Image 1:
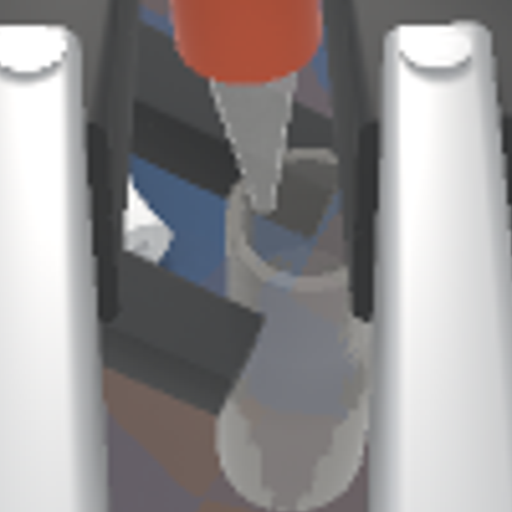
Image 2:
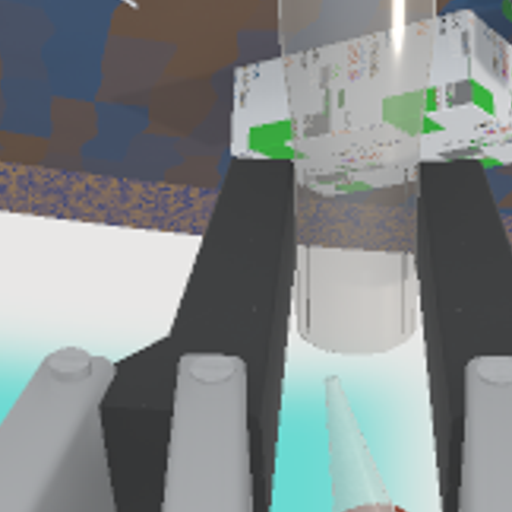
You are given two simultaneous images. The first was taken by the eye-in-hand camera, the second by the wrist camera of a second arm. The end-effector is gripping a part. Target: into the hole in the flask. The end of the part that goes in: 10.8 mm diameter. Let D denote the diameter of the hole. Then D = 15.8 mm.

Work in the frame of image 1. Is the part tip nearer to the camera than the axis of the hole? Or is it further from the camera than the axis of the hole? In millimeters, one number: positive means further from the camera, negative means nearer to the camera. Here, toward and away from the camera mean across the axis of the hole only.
-2
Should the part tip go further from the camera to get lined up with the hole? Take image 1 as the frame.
yes
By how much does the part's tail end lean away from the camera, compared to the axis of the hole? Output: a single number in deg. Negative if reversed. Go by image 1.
+15
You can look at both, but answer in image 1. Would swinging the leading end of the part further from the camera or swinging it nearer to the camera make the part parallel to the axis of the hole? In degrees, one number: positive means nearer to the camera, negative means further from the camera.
-15
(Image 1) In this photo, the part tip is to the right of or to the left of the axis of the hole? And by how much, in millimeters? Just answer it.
5 mm left
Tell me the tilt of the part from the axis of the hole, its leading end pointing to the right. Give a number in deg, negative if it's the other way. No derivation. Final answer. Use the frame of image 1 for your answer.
+4
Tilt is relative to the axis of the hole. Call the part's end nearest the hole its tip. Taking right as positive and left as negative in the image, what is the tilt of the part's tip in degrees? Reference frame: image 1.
4°
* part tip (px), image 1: (263, 206)
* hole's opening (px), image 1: (308, 217)
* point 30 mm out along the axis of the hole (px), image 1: (316, 100)
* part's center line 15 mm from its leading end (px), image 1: (256, 119)
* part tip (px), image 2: (331, 378)
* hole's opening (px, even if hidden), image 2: (355, 327)
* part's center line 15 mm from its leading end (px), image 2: (350, 458)
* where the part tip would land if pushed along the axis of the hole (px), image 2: (330, 338)
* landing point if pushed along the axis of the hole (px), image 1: (263, 231)
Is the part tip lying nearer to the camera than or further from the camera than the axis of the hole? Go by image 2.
nearer
